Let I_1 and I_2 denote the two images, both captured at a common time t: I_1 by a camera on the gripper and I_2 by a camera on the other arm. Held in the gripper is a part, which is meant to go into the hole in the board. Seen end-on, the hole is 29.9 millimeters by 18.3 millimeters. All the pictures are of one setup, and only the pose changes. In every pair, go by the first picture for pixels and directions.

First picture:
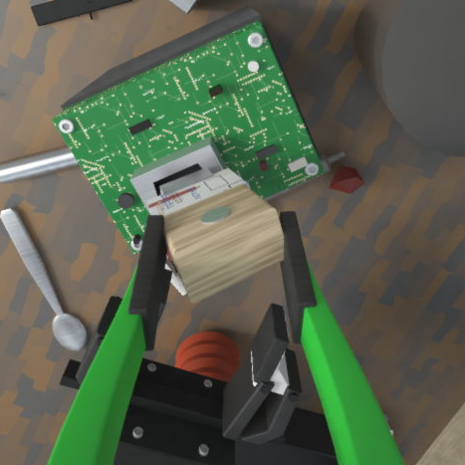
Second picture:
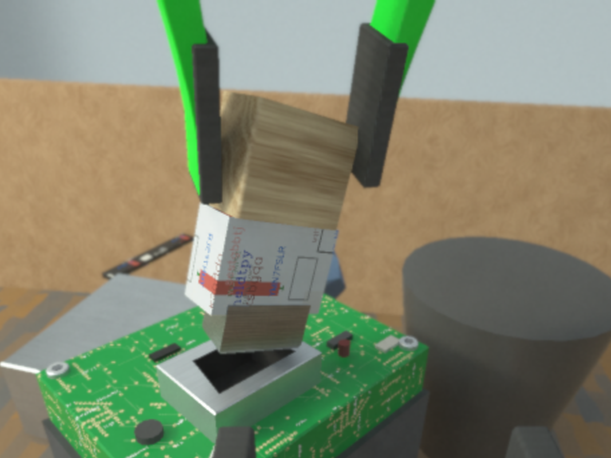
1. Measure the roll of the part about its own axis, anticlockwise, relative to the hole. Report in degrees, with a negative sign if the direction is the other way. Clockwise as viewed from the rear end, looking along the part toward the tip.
-9
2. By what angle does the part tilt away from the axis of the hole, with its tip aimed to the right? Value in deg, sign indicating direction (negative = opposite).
-14
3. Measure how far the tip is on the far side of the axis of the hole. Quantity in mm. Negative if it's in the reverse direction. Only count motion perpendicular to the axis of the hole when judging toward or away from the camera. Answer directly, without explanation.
-1
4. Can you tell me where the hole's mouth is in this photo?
(184, 189)

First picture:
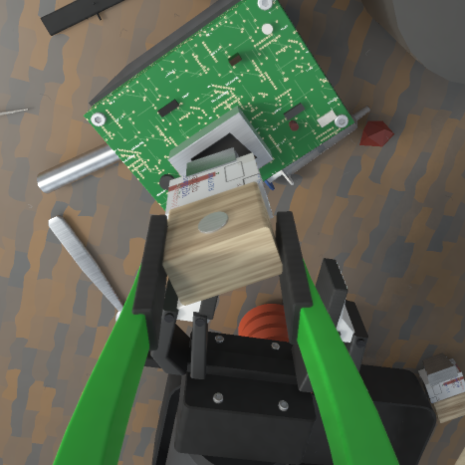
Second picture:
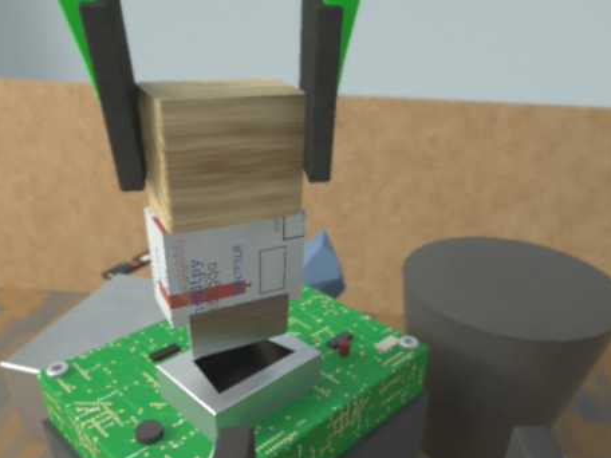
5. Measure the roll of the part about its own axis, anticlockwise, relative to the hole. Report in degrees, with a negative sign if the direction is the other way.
-16
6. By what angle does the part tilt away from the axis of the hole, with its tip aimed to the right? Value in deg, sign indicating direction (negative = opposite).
-2
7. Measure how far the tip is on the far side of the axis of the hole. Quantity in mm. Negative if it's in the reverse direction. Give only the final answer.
0
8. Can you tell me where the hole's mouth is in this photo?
(221, 160)

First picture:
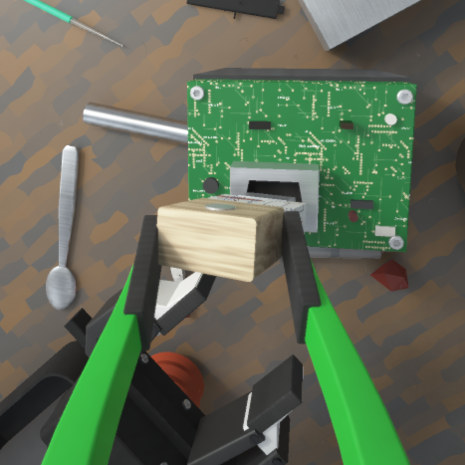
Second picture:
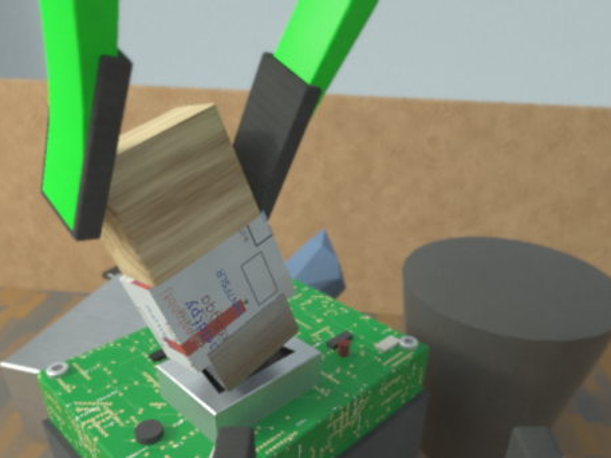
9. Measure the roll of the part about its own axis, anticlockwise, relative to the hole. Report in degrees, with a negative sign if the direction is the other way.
0
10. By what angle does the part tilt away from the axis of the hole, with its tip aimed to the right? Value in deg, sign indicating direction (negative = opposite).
17
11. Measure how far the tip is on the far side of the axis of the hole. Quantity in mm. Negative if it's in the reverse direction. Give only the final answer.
5
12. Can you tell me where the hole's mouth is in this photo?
(273, 200)

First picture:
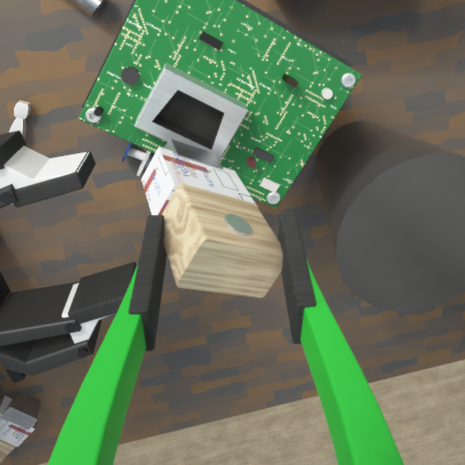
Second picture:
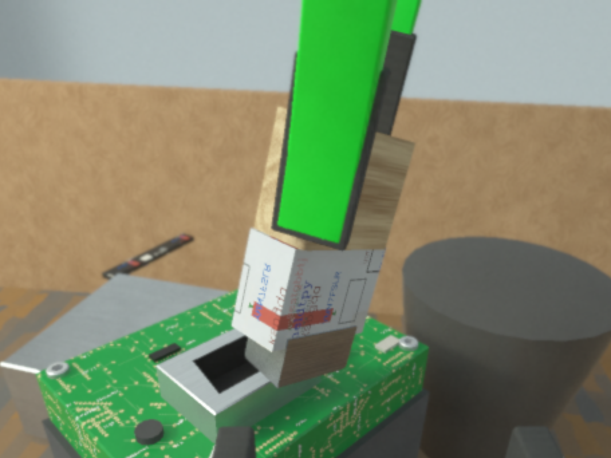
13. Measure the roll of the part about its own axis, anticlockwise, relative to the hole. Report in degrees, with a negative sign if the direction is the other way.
0
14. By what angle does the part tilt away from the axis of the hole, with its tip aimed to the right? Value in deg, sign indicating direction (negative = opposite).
-15
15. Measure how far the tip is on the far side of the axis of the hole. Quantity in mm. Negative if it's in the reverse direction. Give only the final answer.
18
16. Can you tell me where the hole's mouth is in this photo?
(191, 119)

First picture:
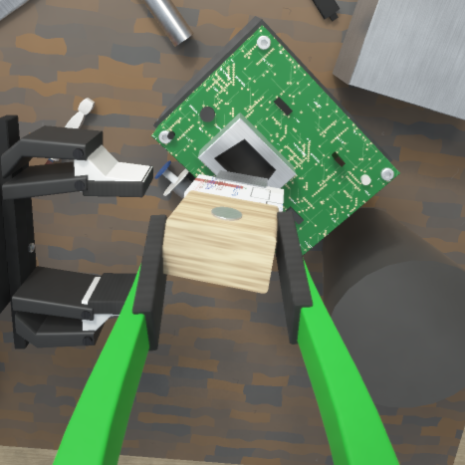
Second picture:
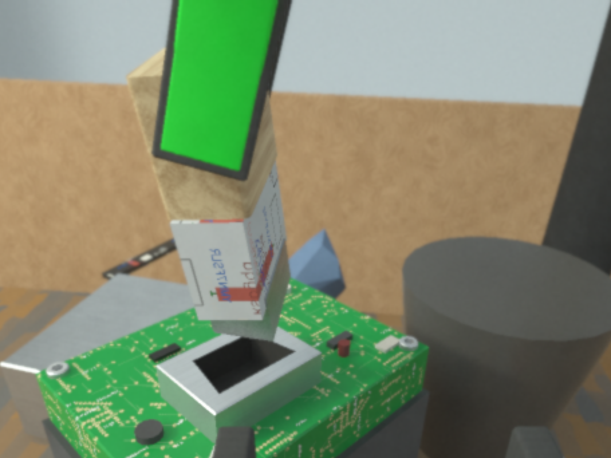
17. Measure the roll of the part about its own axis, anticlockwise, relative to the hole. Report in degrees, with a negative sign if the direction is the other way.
38
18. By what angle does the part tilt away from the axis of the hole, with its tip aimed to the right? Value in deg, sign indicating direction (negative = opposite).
7
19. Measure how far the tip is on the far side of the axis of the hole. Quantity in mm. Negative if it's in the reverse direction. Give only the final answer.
5
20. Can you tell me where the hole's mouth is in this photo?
(247, 166)
